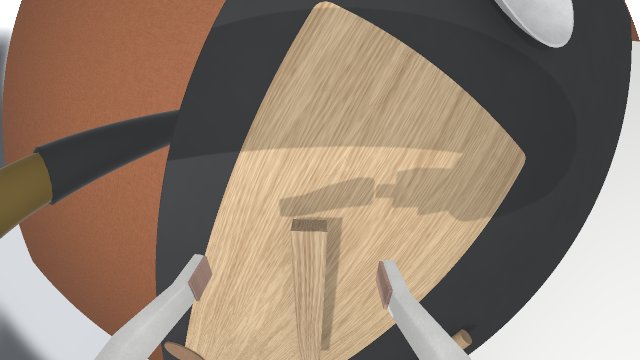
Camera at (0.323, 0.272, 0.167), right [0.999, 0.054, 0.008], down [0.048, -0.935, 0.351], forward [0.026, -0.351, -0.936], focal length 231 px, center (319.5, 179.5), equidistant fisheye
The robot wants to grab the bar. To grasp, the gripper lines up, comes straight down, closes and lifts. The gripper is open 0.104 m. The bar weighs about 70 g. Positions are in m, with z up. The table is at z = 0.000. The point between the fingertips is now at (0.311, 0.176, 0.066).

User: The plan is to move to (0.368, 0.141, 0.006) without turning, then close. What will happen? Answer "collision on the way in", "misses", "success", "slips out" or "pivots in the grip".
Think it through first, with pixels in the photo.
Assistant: Open fingertips: (302, 256) and (414, 252)
Their height above the table: 0.006 m
Way in: a finger hits the bar at (300, 270).
Answer: collision on the way in

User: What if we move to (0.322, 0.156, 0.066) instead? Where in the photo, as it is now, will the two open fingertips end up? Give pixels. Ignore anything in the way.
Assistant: (230, 288) and (387, 290)

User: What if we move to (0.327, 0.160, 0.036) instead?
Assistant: (247, 258) and (385, 258)
